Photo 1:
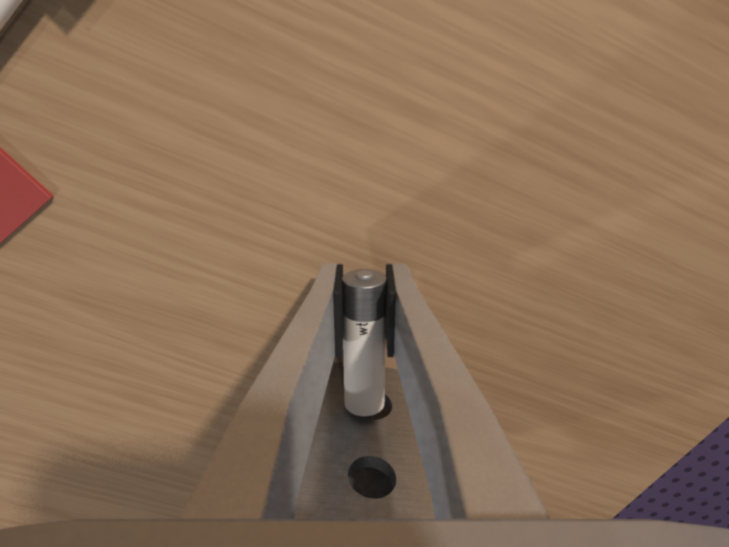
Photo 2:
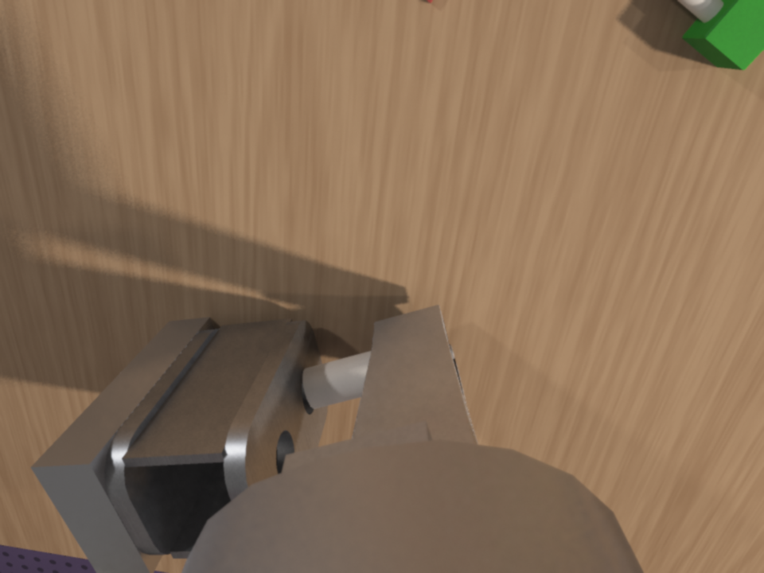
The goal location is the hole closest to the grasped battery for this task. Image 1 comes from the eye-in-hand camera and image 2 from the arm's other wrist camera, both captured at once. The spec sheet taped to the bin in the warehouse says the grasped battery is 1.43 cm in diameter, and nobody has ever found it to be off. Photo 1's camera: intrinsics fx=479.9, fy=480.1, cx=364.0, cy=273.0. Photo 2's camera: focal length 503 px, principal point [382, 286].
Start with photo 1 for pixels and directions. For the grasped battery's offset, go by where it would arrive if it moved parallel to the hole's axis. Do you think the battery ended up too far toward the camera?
Yes
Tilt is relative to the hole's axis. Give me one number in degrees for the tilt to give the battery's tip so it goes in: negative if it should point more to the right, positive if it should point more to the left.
+9°
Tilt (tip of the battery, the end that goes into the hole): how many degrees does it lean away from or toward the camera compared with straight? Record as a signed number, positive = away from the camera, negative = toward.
-5°
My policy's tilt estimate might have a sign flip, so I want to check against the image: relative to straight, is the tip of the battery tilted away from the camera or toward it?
The tip is tilted toward the camera.
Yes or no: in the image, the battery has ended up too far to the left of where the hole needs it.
Yes
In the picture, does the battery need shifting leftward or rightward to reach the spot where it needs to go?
It needs shifting rightward.
